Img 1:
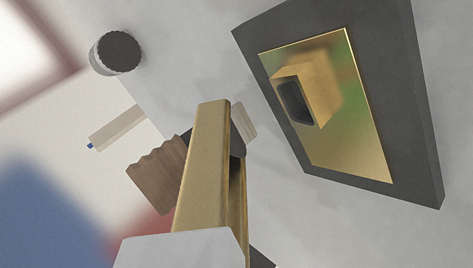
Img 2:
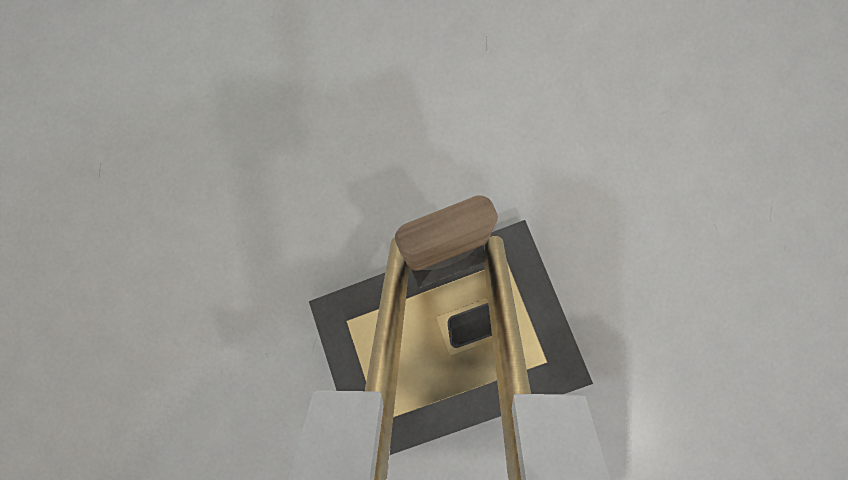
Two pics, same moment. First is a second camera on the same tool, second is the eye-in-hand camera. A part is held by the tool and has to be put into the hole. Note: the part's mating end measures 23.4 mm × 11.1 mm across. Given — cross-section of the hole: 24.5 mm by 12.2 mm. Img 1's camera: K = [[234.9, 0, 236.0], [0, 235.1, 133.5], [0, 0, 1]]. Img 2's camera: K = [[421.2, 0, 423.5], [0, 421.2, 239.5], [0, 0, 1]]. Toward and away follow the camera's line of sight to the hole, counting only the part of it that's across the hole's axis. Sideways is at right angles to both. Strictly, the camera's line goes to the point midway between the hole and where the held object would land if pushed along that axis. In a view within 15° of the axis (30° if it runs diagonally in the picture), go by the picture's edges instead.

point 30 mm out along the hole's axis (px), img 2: (475, 329)

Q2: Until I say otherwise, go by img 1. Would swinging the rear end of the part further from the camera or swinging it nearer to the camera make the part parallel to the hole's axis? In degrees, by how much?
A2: 0°
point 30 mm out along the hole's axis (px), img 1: (255, 143)
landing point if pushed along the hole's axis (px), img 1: (256, 107)

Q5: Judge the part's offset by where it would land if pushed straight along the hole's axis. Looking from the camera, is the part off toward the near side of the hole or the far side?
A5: Far side

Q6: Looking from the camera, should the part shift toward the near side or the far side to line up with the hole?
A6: Near side
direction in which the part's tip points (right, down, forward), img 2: [0.05, 0.21, 0.98]
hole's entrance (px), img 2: (474, 324)
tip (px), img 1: (244, 118)
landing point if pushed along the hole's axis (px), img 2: (447, 263)

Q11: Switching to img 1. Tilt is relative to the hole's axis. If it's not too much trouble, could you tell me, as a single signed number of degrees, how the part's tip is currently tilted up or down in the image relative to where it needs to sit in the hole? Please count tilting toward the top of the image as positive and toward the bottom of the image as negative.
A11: -5°

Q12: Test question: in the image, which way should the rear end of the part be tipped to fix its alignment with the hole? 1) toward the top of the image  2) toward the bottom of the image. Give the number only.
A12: 2
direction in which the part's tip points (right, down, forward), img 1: [0.73, -0.56, 0.38]
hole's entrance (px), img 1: (294, 104)

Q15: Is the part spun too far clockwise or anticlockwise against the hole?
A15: anticlockwise

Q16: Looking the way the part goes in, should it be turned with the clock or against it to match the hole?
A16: With it
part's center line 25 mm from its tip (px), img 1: (211, 143)
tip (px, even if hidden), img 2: (446, 261)
